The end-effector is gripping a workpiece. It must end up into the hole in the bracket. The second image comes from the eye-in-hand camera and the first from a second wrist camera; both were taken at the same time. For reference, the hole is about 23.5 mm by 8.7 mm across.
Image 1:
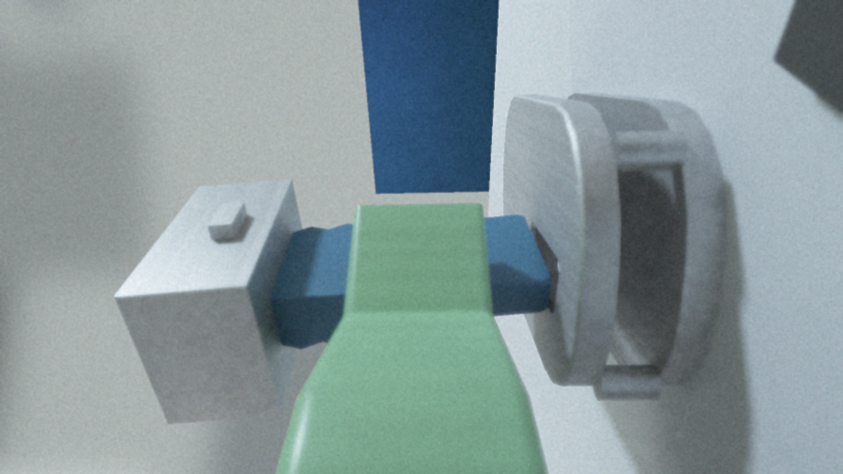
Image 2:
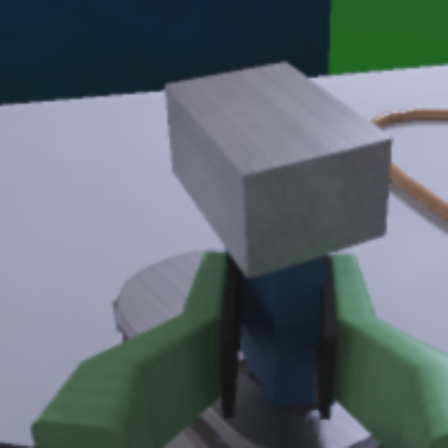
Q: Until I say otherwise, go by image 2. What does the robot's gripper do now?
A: Swing the workpiece's tail end 4° away from the camera, pivoting on its tip. Turn it 13° counterclockwise, as seen from its tail end. Shift the workpiece 1.6 mm right and 1.6 mm towards the camera. Then slide it straight in.
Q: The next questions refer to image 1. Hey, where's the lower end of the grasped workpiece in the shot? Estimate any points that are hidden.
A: (535, 263)
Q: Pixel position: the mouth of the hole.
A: (542, 266)
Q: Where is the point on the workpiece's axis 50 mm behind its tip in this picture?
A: (251, 287)
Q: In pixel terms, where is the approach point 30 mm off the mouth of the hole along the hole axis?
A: (367, 268)
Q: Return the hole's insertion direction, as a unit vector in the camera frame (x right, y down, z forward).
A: [1.00, -0.02, -0.02]
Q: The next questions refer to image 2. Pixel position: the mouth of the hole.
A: (281, 380)
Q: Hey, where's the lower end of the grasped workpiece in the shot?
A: (274, 373)
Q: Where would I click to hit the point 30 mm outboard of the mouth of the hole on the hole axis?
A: (284, 264)
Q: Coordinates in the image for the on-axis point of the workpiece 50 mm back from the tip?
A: (269, 170)
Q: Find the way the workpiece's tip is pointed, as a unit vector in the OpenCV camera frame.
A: [0.02, 0.93, 0.36]
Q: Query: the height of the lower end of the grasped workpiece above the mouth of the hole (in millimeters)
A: 0.7 mm
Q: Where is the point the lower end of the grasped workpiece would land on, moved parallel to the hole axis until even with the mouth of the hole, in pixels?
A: (274, 375)
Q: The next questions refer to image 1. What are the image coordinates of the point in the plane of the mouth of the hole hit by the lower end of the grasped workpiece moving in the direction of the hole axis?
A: (540, 263)
